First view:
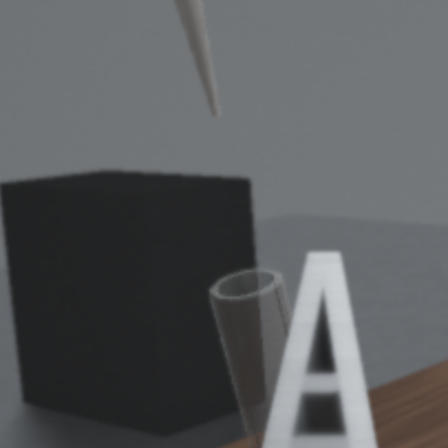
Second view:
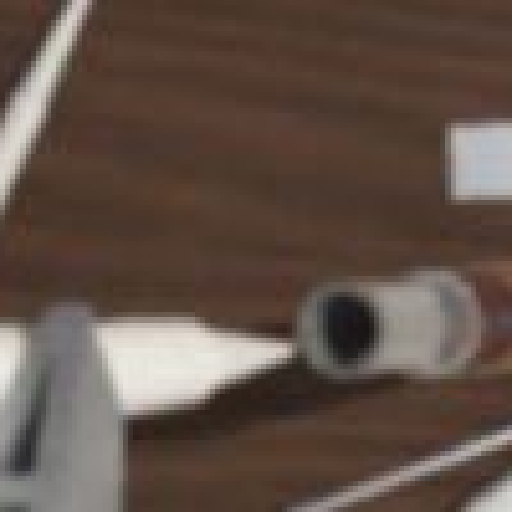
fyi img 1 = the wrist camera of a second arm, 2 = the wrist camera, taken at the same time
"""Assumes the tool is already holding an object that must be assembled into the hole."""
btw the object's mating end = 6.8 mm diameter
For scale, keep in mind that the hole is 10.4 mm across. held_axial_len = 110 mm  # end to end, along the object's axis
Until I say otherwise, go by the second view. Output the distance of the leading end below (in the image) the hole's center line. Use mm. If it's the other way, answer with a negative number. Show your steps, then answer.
Leading end at (289, 350), hole at (340, 329)
Gap along the axis ≈ 31.7 mm
Pushed straight in, it lands at (350, 343)
Its miss has a component of 14.1 px toward the bottom of the picture
Scale that way ≈ 7.42 px/mm
Offset = 14.1 / 7.42 = 1.9 mm
=> 1.9
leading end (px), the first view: (216, 115)
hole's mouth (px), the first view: (245, 283)
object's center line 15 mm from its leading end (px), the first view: (195, 29)
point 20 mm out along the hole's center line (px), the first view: (219, 181)
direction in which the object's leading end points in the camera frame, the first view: [0.13, 0.90, 0.41]
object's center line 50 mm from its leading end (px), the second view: (143, 365)
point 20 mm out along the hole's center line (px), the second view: (303, 332)
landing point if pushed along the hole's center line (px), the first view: (258, 281)
